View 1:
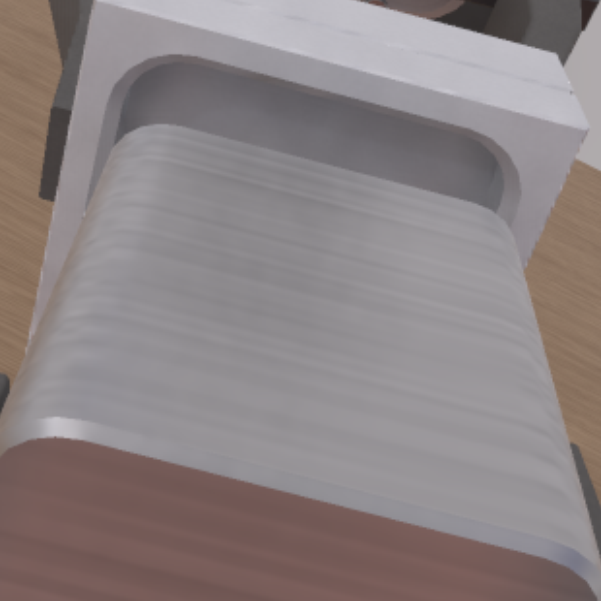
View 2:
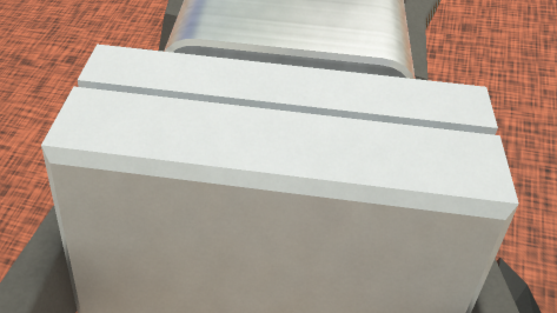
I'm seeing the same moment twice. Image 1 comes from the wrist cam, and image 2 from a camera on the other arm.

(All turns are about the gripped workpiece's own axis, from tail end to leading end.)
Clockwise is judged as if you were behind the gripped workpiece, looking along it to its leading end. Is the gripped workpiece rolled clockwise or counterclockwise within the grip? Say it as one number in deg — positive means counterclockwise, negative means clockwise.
-10
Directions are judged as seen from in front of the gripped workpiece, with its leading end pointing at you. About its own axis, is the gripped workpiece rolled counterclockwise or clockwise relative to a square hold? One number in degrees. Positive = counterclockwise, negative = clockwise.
+10
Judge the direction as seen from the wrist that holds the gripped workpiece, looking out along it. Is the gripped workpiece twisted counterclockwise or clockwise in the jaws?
Clockwise
